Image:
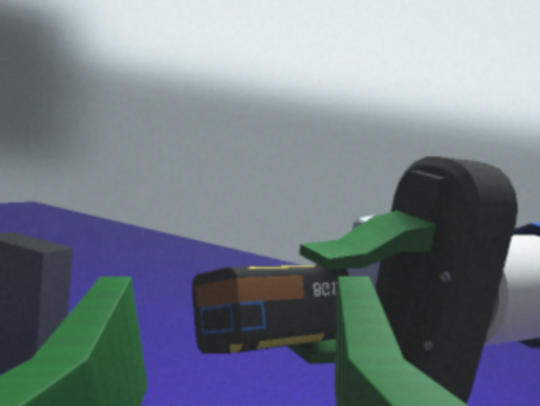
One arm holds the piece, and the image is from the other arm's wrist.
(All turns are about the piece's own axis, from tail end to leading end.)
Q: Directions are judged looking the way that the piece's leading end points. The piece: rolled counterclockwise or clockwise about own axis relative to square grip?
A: clockwise

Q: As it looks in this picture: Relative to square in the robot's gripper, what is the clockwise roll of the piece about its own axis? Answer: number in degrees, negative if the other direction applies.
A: -25

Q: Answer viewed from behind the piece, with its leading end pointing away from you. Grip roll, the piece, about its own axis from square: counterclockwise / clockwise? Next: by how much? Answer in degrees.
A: 25° clockwise

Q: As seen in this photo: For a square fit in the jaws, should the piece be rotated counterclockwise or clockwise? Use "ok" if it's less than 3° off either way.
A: clockwise
